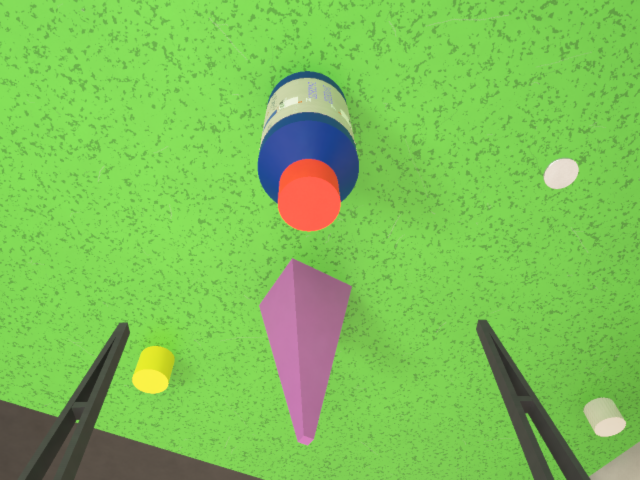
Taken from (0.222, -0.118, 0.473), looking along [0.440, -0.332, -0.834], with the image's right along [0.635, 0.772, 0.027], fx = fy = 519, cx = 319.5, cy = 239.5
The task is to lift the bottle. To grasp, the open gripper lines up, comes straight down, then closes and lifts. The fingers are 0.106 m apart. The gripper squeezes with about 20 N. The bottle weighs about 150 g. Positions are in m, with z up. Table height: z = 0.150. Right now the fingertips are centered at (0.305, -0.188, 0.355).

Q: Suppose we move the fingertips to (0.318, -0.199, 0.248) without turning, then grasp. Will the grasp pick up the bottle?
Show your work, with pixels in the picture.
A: Open fingertips: (195, 203) and (410, 202)
Their height above the table: 0.098 m
Way in: clear.
The fingers overlap it by 0.023 m from their tips.
They meet a corner or a slope.
That's too steep for friction to hold.
Answer: No.

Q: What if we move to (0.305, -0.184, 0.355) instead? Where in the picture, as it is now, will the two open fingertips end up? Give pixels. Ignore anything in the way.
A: (138, 320) and (489, 317)

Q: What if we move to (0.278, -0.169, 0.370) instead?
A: (73, 270) and (506, 268)

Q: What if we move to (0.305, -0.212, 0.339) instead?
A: (95, 330) and (403, 327)
